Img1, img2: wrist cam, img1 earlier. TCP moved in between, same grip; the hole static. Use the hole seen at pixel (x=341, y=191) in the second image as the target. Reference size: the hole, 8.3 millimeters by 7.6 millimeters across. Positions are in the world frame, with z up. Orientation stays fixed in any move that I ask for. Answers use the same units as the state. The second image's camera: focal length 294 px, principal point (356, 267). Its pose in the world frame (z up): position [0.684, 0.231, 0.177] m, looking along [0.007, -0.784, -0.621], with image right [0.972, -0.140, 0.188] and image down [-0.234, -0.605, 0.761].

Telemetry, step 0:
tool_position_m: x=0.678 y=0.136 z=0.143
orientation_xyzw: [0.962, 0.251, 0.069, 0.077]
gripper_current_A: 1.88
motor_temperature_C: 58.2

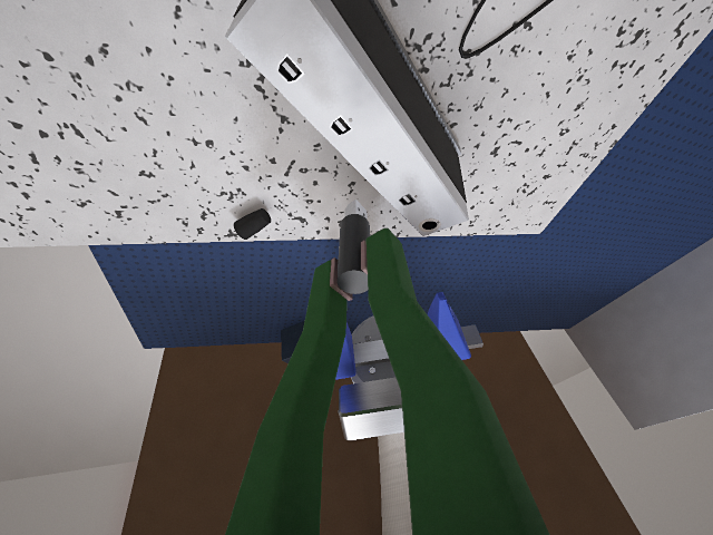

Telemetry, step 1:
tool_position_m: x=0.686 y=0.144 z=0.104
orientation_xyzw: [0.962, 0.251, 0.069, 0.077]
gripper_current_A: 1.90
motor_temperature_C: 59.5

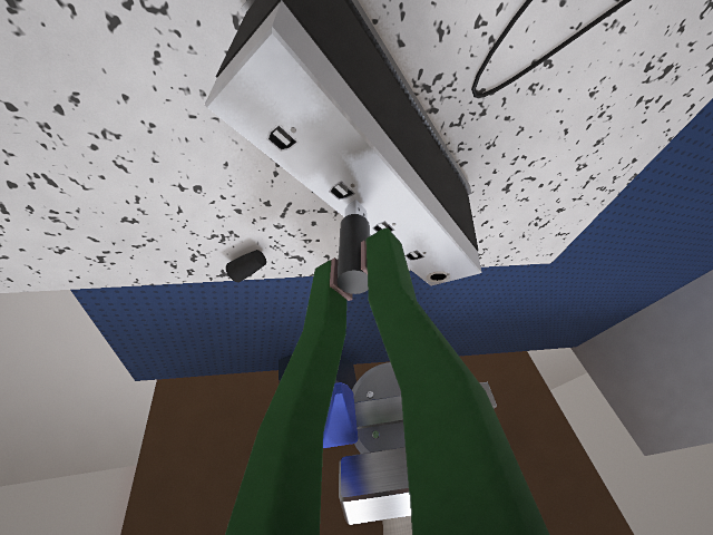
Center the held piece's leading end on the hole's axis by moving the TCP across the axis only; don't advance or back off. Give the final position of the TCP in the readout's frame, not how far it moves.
x=0.681 y=0.152 z=0.104

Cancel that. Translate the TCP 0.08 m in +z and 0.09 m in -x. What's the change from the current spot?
x=-0.090 y=0.000 z=0.080
